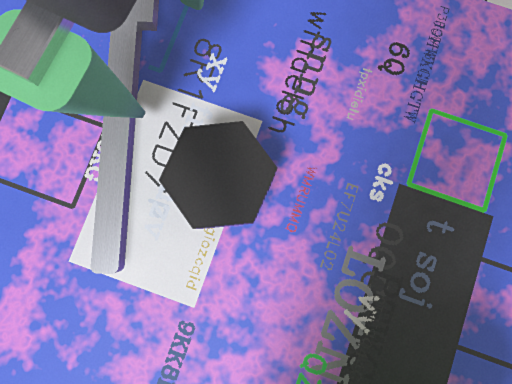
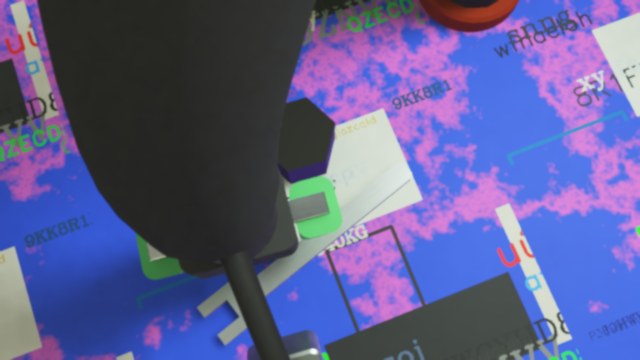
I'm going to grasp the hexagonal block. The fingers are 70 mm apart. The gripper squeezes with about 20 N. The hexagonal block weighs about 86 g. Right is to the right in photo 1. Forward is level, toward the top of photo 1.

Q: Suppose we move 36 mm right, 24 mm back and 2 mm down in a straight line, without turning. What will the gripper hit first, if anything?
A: The hexagonal block
